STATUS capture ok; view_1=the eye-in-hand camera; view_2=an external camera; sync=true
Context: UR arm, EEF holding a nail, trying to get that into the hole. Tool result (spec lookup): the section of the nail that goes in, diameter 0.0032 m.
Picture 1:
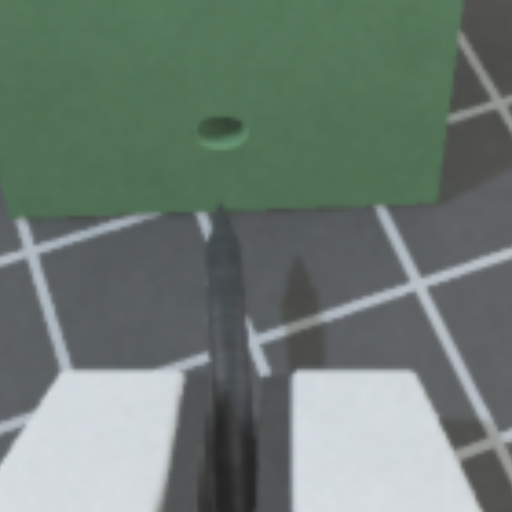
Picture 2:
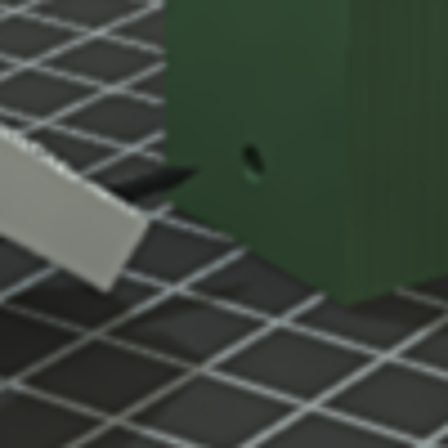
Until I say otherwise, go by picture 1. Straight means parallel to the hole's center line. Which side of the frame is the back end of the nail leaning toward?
Right
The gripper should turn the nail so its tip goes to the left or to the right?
So the tip goes to the right.
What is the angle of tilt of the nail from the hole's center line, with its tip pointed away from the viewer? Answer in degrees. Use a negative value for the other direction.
0
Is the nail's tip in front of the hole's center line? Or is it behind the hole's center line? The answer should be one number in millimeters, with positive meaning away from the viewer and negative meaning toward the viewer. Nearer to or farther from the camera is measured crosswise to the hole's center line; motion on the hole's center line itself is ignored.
-1.2
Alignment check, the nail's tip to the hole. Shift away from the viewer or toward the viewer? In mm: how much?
1.2 mm away
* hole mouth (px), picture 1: (220, 133)
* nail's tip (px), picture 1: (220, 204)
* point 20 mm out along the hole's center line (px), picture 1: (222, 334)
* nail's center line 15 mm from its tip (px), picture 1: (229, 365)
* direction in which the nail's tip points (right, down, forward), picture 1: [-0.08, -0.76, 0.64]
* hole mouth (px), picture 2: (252, 162)
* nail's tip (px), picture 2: (199, 169)
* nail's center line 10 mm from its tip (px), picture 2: (135, 188)
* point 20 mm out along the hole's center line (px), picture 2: (123, 198)
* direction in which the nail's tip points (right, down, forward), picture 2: [0.77, -0.18, 0.61]
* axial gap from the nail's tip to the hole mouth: 8.4 mm
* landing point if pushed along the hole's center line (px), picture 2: (252, 154)
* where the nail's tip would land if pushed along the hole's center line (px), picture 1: (219, 125)
